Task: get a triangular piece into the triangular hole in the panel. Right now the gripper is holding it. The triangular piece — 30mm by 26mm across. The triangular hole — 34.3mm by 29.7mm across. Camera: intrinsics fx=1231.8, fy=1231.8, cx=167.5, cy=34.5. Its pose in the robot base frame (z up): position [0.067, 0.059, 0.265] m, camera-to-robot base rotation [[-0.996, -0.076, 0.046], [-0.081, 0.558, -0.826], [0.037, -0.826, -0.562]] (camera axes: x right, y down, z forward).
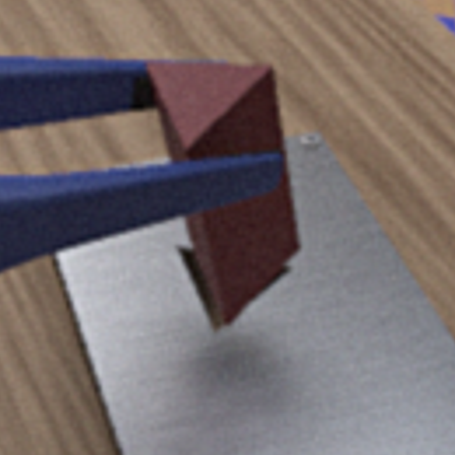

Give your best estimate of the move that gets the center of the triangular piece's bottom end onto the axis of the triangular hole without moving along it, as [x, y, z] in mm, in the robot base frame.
[2.2, -14.6, 0.0]
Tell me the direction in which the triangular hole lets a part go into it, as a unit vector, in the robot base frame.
[0.00, 0.00, -1.00]
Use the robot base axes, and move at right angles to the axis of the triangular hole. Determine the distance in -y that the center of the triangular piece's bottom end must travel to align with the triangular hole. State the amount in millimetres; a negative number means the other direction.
15
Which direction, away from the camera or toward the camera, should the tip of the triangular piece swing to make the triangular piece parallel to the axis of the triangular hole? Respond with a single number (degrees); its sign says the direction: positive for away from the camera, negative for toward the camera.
-9
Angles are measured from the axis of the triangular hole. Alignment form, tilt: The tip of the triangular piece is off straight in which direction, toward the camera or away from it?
The tip is off straight by 9° away from the camera.
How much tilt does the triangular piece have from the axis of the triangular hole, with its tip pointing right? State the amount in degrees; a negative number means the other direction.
11
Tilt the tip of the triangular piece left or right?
Left
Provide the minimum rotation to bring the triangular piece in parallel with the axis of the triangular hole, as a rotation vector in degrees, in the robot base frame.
[9, -11, 0]
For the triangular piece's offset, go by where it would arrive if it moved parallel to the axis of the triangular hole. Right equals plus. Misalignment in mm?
3 mm
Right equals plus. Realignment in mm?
-3 mm
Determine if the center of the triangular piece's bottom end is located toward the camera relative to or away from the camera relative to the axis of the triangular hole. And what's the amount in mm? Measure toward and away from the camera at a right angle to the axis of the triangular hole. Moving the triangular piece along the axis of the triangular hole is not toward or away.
toward, 15 mm
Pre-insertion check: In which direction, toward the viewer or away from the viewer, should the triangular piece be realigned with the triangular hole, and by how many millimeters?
Away from the viewer, 15 mm
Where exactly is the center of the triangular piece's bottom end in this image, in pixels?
(239, 271)
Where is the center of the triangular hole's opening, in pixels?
(228, 280)
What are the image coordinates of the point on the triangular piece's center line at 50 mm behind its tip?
(211, 142)
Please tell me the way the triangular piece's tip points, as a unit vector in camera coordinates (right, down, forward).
[0.16, 0.73, 0.67]
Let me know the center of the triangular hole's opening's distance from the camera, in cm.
34.9 cm
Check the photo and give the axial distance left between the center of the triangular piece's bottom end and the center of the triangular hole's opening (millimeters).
18 mm
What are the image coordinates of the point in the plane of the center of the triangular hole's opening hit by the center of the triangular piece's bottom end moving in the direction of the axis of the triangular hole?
(234, 320)
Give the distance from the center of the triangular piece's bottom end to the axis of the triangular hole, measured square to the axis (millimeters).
15 mm
